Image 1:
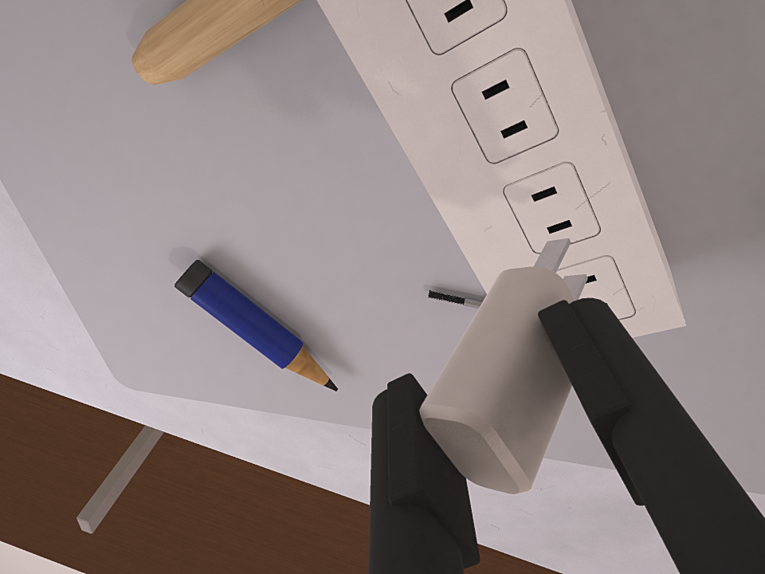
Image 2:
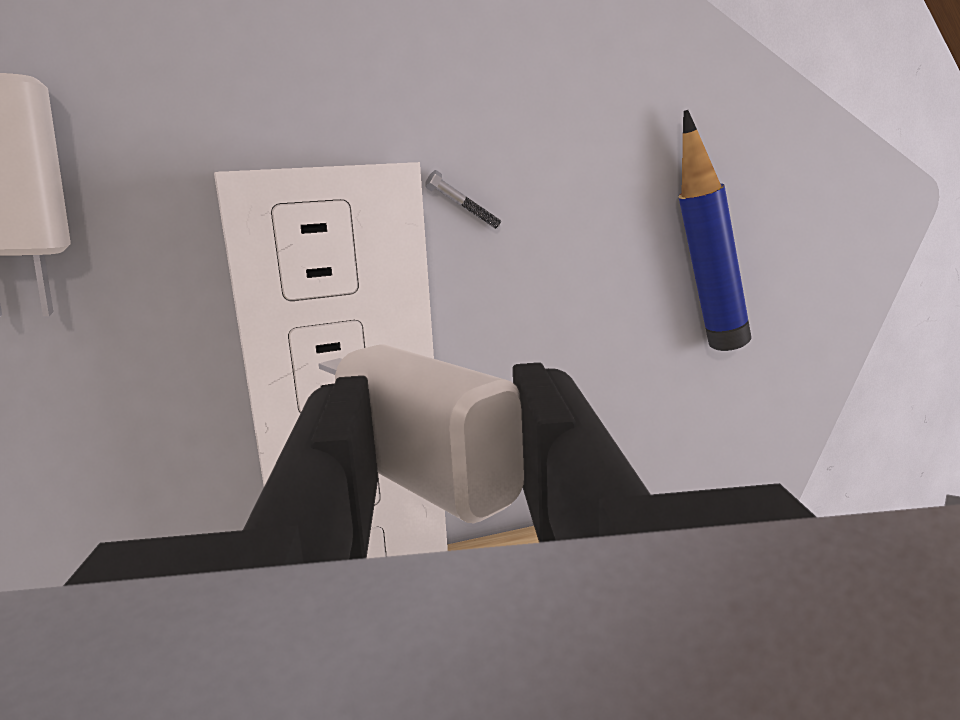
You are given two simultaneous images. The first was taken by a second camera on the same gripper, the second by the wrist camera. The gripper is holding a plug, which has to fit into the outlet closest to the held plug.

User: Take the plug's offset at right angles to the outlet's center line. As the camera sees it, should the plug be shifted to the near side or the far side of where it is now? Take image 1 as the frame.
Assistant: the near side

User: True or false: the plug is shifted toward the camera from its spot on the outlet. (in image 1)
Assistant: False

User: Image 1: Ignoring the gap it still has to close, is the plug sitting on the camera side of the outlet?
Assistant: No

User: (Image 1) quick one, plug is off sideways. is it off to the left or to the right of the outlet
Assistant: to the right

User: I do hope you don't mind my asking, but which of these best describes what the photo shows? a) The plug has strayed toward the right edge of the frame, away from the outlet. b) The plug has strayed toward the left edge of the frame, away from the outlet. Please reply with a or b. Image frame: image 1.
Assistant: a

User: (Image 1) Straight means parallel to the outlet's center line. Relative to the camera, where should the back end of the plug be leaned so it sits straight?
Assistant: Toward the camera

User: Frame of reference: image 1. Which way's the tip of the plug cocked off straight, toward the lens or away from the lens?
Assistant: Toward

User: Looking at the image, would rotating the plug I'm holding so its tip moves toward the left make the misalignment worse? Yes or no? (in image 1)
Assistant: No
